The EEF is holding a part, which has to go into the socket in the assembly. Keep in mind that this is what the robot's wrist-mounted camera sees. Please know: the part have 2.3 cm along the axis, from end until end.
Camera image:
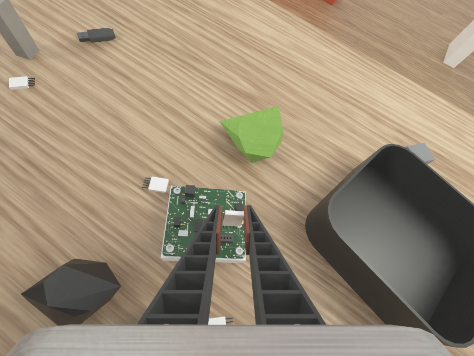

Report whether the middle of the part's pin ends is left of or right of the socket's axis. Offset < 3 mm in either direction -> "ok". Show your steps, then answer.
Tip at (229, 228), socket at (224, 237)
Gap along the axis ≈ 18.6 mm
Pushed straight in, it lands at (226, 233)
Its miss has a component of 2.0 px right
Scale that way ≈ 1.2 px/mm
Offset = 2.0 / 1.2 = 1.7 mm
Answer: ok
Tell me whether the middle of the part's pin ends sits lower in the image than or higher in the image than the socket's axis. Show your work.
Tip at (229, 228), socket at (224, 237)
Gap along the axis ≈ 18.6 mm
Pushed straight in, it lands at (226, 233)
Its miss has a component of 4.1 px up in the image
Scale that way ≈ 1.21 px/mm
Offset = 4.1 / 1.21 = 3.4 mm
Answer: higher
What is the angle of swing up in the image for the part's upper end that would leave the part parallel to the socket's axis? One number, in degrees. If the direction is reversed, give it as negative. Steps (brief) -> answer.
Tip at (229, 228)
20 mm back along its center line: (234, 214)
If it were straight, that would be at (233, 220)
The difference has a component of 6.1 px up in the image
At about 1.39 px/mm, that's 6.1 / 1.39 = 4.4 mm
Its upper end leans asin(4.4 / 20) = 13° that way, so its tip points down in the image
Answer: -13
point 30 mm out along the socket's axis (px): (229, 228)
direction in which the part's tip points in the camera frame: [-0.18, 0.62, 0.76]
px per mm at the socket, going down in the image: 1.2
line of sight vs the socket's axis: 14 deg
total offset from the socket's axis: 3.8 mm
